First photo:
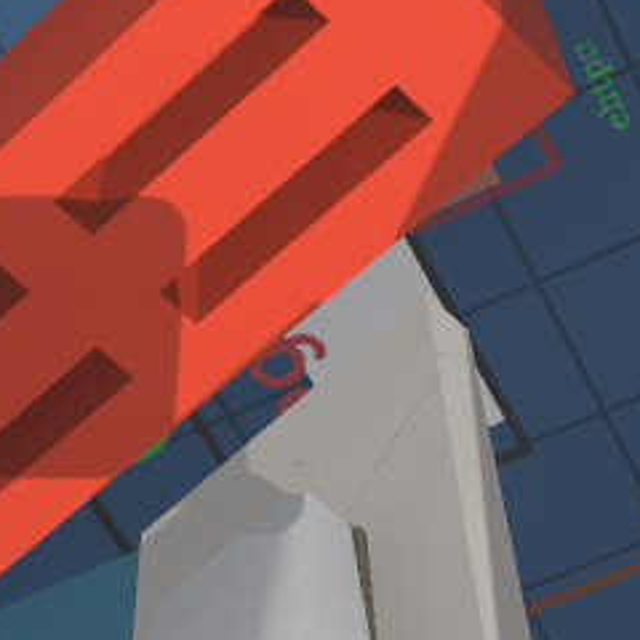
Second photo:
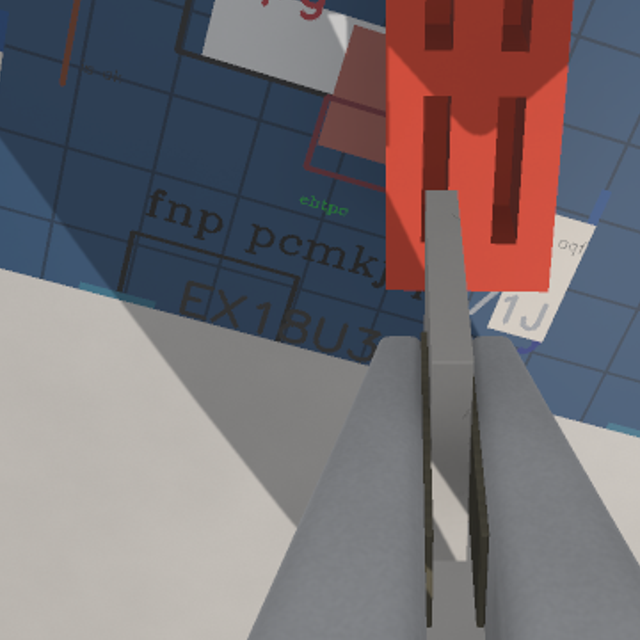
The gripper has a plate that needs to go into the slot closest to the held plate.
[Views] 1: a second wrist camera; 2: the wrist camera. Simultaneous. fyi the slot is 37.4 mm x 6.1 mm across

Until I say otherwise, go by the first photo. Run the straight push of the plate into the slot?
Yes. It's lined up and straight, so guide it straight in.
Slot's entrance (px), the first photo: (292, 208)
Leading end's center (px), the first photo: (300, 433)
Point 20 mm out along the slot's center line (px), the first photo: (295, 297)
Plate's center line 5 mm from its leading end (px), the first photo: (301, 464)
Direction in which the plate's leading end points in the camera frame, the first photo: [0.00, -0.44, 0.90]
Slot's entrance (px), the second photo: (435, 172)
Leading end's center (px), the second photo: (439, 277)
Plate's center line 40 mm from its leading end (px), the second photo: (447, 424)
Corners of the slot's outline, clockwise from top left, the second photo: (423, 95), (451, 96), (446, 243), (420, 243)
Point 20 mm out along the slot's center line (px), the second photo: (437, 213)
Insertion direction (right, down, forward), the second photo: [0.01, -0.43, 0.90]
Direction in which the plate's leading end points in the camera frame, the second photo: [0.00, -0.44, 0.90]
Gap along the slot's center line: 44.9 mm
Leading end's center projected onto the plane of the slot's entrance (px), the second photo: (435, 172)
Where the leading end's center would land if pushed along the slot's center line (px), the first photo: (292, 208)
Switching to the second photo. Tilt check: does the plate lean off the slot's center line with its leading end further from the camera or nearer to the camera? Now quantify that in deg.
Nearer, 1°
